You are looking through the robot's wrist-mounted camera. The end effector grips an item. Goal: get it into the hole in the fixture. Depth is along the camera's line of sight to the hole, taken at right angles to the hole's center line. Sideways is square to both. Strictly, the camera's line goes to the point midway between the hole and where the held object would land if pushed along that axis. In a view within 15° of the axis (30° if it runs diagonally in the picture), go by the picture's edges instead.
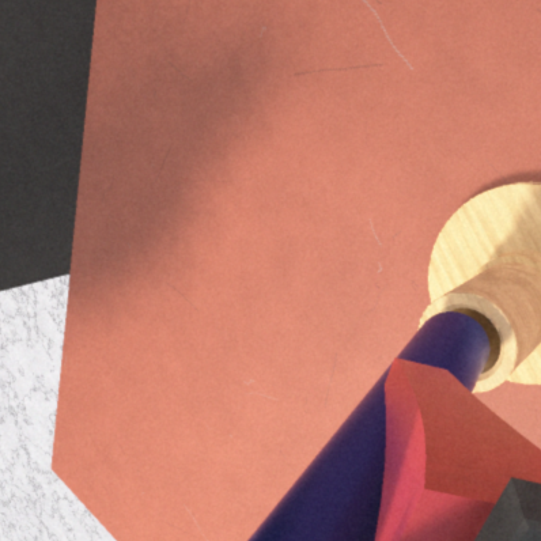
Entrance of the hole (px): [464, 343]
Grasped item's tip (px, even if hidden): [454, 343]
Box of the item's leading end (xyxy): [424, 314, 484, 371]
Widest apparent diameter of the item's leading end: 62 px
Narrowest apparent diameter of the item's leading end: 55 px
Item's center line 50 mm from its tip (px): [397, 433]
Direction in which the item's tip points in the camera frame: [0.39, -0.39, 0.83]
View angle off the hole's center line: 31°
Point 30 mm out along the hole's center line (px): [416, 381]
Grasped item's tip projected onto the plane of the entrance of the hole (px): [463, 336]
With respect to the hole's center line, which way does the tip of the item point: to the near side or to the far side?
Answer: Far side
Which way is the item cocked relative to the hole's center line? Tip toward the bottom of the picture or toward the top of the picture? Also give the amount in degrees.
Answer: Up, 9°
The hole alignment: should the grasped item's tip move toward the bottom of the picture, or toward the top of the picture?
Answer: Down
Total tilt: 11°
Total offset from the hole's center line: 2.2 mm
